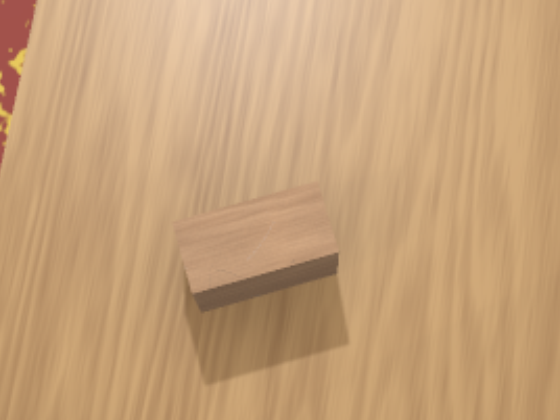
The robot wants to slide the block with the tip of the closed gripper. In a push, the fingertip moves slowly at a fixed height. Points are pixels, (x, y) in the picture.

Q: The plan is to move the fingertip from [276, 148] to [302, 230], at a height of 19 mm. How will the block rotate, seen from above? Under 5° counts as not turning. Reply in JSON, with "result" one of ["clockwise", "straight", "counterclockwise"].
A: {"result": "clockwise"}
